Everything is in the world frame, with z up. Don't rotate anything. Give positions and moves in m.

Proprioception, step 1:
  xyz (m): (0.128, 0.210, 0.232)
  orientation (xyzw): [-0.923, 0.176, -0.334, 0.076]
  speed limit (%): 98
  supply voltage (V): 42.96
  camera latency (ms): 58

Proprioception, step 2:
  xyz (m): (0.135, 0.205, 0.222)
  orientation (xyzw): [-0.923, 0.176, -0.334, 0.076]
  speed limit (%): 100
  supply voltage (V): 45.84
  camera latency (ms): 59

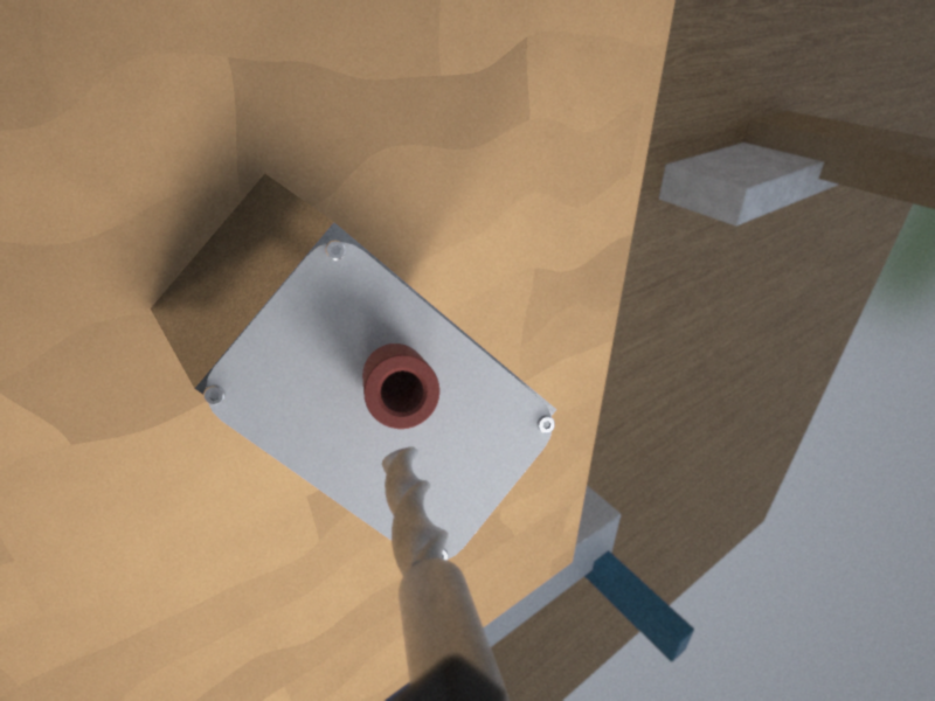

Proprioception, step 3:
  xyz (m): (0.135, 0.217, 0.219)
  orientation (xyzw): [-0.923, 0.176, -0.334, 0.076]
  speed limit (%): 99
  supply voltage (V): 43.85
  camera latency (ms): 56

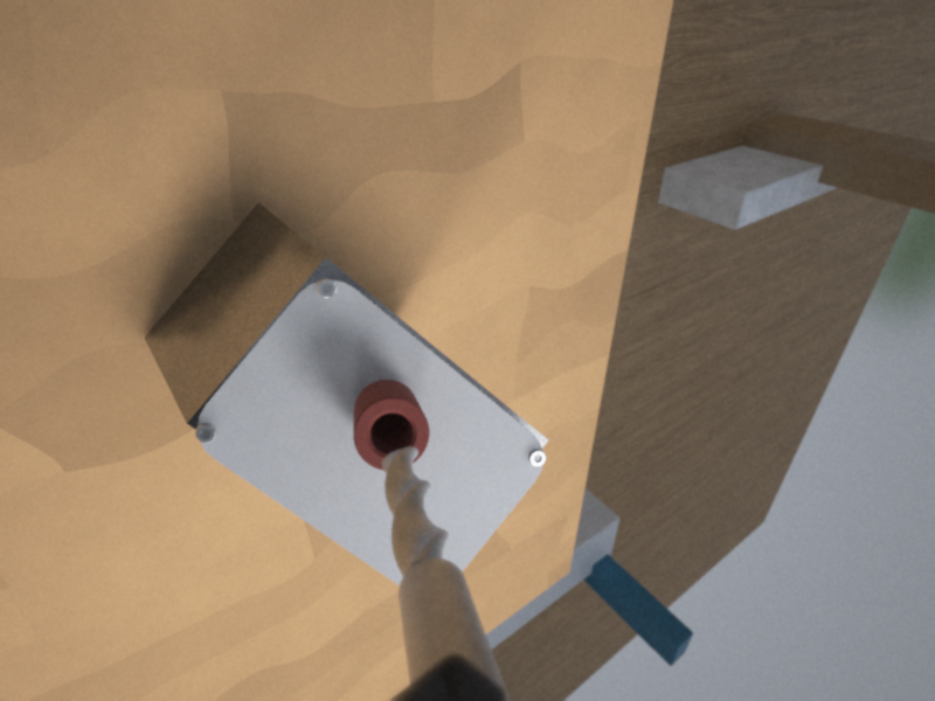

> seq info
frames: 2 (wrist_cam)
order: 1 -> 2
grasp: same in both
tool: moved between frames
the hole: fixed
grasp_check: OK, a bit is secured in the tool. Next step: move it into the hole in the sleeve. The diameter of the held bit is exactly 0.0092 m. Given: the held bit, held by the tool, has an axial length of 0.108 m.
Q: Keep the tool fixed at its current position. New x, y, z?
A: (0.135, 0.217, 0.219)

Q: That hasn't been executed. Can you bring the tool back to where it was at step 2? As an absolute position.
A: (0.135, 0.205, 0.222)
